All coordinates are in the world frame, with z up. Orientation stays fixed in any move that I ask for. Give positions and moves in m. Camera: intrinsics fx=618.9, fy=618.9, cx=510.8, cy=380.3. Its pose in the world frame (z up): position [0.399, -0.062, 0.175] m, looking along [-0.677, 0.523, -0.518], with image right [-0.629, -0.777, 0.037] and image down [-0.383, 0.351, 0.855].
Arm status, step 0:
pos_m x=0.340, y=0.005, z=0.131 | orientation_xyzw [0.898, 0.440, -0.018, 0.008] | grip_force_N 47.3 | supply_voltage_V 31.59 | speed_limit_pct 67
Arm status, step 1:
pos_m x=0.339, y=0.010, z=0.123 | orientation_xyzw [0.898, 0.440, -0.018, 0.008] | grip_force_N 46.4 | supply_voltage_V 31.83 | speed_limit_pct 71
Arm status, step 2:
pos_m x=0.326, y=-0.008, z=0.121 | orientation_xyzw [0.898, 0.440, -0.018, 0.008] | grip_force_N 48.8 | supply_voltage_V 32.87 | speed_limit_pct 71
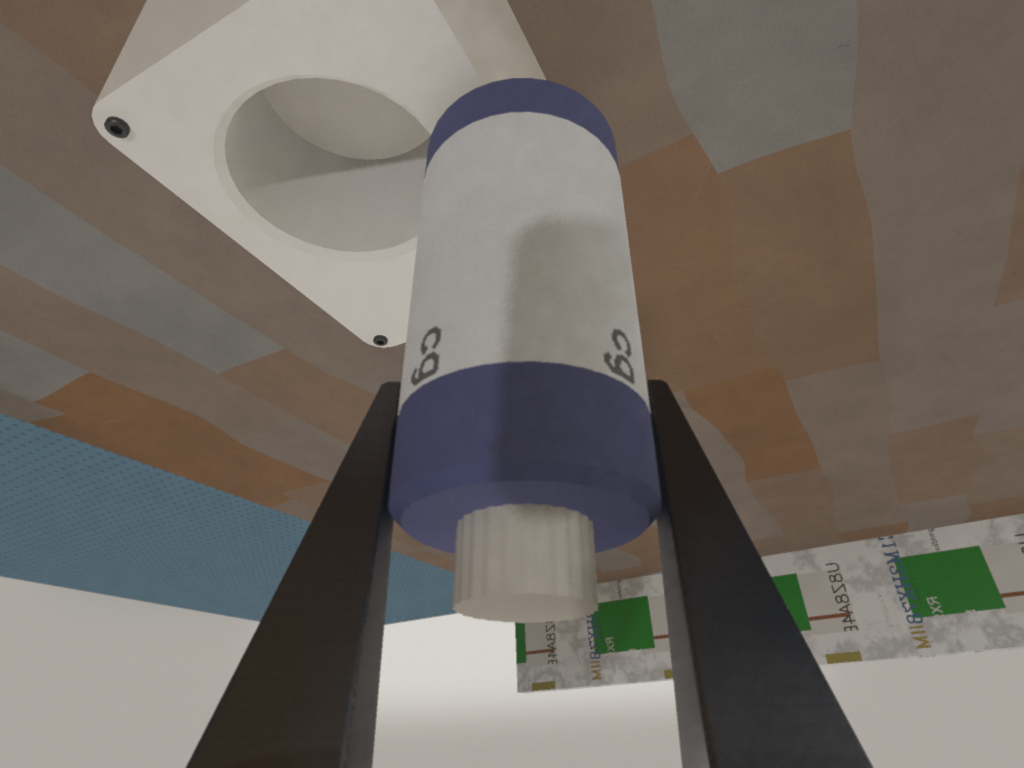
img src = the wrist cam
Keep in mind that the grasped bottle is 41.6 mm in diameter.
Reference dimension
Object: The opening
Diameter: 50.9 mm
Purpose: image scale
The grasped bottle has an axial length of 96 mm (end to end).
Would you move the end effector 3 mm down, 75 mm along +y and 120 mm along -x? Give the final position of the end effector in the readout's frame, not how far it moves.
x=0.206, y=0.067, z=0.118
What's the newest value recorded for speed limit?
71%
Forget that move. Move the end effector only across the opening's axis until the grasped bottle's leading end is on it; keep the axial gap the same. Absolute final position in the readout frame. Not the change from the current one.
x=0.346, y=0.031, z=0.121
